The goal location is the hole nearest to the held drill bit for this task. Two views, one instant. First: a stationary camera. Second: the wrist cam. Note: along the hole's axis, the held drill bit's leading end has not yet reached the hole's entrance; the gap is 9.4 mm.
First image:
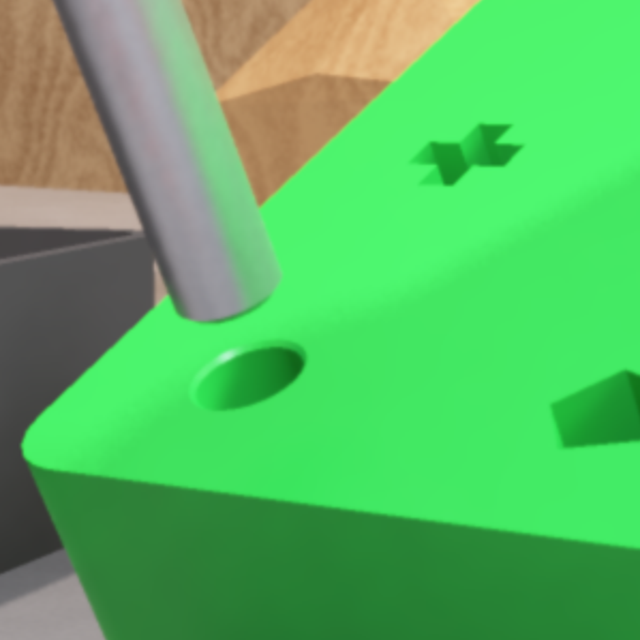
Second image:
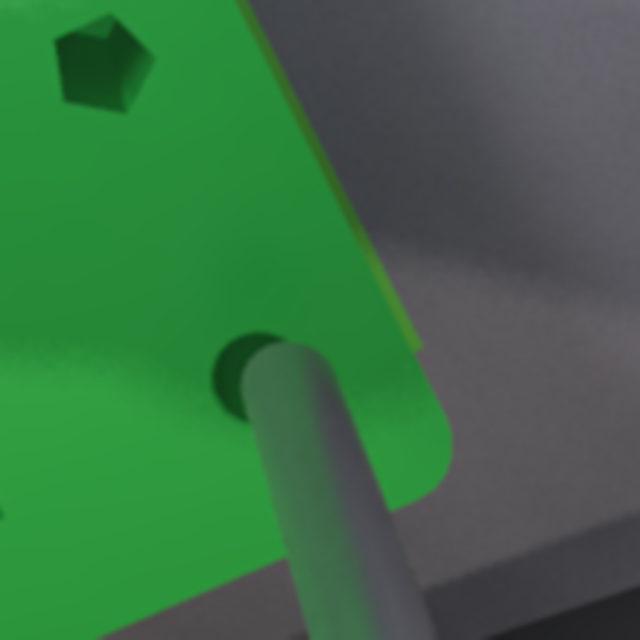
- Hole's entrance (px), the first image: [247, 374]
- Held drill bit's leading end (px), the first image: [231, 300]
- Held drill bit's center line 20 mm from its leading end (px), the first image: [143, 70]
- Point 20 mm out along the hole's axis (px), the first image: [165, 160]
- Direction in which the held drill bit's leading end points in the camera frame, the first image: [0.31, 0.84, 0.44]
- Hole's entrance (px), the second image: [262, 382]
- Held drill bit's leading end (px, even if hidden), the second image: [288, 382]
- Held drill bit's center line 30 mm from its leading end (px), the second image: [369, 627]
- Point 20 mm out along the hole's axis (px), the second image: [307, 513]
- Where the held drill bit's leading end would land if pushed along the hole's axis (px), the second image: [268, 329]
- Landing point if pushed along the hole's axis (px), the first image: [269, 399]

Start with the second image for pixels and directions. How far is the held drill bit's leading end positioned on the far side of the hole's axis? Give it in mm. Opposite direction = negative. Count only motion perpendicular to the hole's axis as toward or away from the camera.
-5

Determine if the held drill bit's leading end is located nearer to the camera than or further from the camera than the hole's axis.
Nearer

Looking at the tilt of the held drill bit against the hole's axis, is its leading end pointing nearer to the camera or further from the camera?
Nearer

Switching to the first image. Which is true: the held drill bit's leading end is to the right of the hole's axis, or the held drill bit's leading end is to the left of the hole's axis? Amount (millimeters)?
Right, 1 mm

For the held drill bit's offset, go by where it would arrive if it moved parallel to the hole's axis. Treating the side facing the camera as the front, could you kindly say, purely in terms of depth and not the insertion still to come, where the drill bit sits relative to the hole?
In front of it

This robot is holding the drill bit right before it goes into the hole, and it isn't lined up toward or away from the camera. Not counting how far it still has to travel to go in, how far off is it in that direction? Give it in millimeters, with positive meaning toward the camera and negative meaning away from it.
+5 mm
